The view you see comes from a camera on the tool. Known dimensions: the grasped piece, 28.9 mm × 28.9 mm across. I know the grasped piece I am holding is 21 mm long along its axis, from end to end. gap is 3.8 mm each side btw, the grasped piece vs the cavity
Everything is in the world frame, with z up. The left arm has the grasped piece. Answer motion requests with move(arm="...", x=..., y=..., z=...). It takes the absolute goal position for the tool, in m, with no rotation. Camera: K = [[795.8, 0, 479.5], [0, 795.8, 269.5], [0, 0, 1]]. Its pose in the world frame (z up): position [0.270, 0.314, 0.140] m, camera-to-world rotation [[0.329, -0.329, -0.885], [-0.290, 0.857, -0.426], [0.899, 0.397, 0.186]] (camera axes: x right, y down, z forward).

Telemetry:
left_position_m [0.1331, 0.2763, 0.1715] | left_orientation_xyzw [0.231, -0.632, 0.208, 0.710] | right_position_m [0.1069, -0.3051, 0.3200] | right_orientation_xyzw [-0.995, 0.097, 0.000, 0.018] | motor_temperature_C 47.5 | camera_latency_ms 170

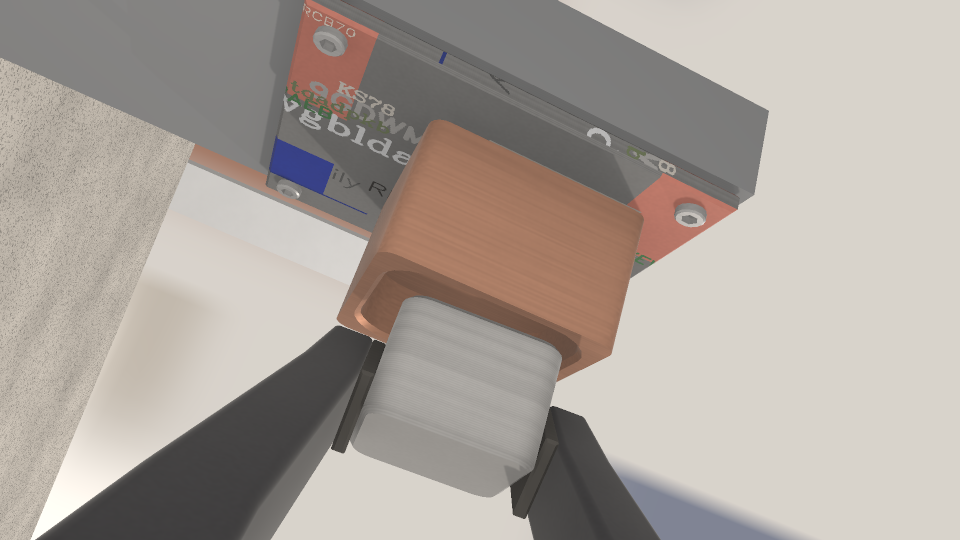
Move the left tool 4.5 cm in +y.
move(arm="left", x=0.1331, y=0.3213, z=0.1715)
